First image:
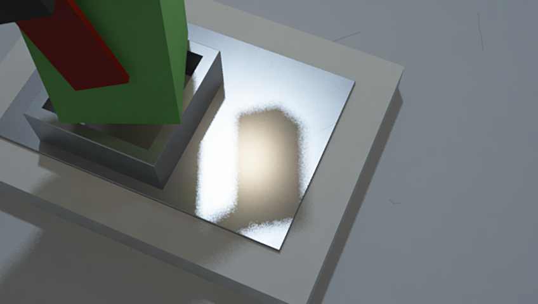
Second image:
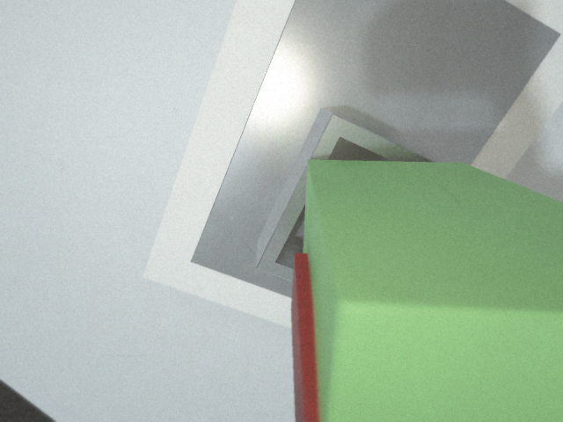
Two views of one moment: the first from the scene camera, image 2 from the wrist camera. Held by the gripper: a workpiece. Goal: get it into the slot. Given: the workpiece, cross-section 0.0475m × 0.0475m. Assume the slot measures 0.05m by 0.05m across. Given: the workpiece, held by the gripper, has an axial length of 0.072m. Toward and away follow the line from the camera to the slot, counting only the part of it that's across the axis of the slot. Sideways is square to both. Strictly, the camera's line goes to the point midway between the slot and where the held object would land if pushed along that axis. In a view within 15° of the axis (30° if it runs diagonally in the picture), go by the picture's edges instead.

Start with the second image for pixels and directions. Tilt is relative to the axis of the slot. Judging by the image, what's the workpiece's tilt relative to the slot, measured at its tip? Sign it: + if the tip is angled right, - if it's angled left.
3°
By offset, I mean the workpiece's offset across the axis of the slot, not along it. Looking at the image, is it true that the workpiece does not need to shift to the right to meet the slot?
Yes
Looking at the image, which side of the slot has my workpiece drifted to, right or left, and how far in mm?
Right, 2 mm
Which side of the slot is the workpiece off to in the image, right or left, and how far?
Right, 2 mm
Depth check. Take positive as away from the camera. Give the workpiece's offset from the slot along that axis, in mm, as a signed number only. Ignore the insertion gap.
-1
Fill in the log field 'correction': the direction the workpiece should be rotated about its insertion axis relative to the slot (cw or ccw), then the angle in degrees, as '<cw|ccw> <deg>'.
cw 23
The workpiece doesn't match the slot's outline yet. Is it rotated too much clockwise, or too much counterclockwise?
It's rotated too much counterclockwise.
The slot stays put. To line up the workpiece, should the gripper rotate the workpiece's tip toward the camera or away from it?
Rotate the tip 4° toward the camera.
